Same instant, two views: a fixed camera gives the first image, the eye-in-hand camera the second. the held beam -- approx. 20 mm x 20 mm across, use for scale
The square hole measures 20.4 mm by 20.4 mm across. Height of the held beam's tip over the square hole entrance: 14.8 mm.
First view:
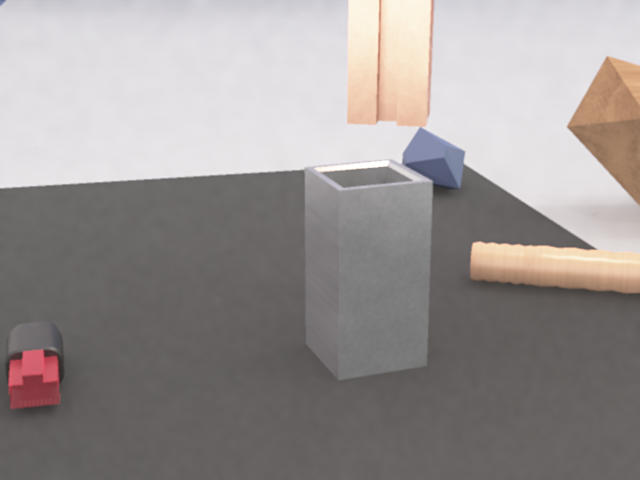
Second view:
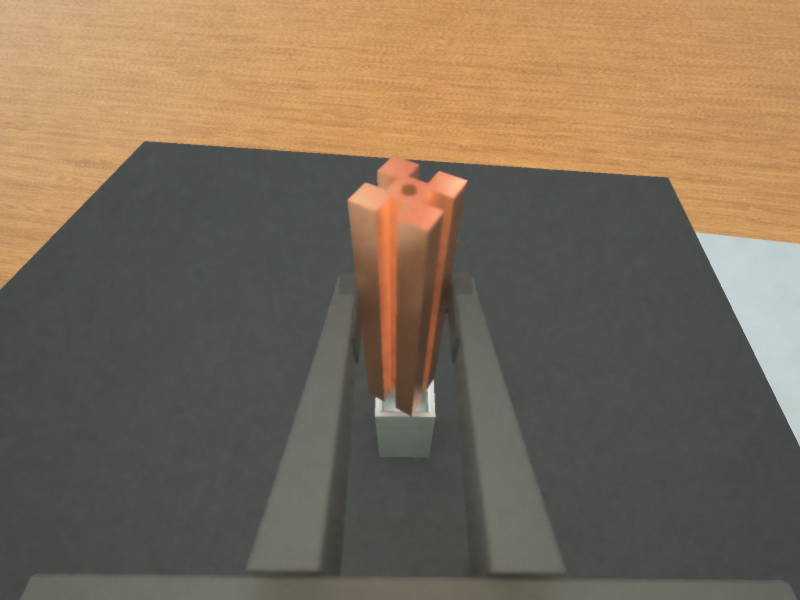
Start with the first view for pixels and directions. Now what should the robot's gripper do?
Roll the held beam 29.1° anticlockwise, as seen from its top. Shift the held beam 6 mm to the left and 1 mm nearer to the camera. Then push it straight in.
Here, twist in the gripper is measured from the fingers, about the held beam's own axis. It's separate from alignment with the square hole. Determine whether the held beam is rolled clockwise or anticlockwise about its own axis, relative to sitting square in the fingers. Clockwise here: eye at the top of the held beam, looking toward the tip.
clockwise
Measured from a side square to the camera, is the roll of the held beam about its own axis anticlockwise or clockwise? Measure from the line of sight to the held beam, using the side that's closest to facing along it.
clockwise
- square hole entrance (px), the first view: (367, 173)
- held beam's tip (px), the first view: (389, 118)
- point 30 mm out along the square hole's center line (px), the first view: (368, 60)
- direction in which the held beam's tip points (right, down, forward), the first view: [-0.01, 0.96, 0.29]
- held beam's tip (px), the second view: (402, 385)
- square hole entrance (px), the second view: (405, 388)
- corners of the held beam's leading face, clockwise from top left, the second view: (393, 356), (434, 376), (411, 416), (368, 393)
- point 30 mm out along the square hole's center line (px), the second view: (405, 353)
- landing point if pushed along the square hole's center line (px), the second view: (402, 400)
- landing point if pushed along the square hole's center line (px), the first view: (388, 173)
